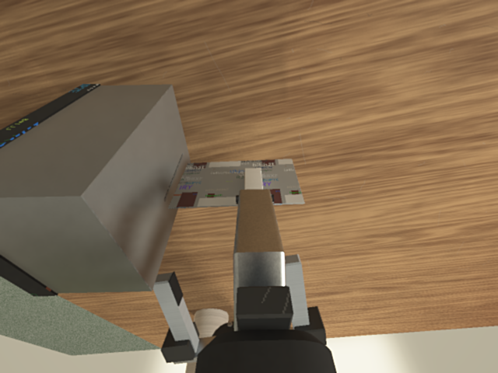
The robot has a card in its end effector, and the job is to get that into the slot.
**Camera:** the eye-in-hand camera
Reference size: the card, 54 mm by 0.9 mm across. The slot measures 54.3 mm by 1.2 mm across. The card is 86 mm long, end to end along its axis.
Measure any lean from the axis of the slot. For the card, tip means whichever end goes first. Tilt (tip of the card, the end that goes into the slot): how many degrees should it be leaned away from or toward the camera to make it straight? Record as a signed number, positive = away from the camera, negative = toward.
-2°
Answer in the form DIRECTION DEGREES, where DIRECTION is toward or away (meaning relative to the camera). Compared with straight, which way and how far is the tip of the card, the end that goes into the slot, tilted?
away 2
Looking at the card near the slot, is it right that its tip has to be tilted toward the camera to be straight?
Yes
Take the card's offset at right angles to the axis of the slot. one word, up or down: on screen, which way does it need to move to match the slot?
up
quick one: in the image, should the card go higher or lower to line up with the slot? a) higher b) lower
a
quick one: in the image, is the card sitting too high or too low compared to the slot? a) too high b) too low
b
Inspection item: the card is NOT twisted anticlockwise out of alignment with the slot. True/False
True
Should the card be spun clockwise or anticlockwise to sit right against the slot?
anticlockwise
